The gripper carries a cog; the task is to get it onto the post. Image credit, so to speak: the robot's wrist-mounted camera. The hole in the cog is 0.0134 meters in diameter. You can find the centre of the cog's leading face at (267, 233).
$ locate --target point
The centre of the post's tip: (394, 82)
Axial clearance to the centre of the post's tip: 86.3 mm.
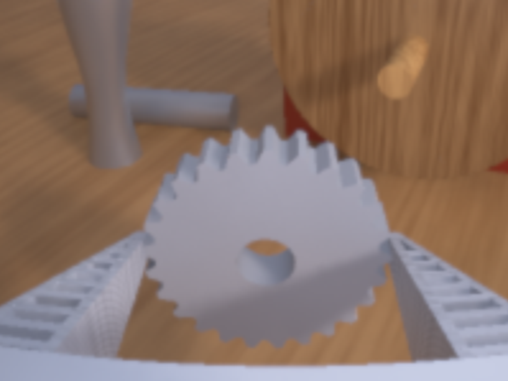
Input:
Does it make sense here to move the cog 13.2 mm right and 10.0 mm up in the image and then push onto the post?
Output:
Not yet. Tilt the cog's back end 21° left, pivoting on its leading end. Then make that move, and push it straight on.
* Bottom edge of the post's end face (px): (393, 98)
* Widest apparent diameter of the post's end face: 36 px
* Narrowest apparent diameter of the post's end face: 33 px
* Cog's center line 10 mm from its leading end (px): (266, 258)
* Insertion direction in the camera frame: [0.36, -0.38, 0.85]
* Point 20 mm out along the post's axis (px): (383, 102)
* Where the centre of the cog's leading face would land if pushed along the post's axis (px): (358, 102)
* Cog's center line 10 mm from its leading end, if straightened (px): (250, 257)
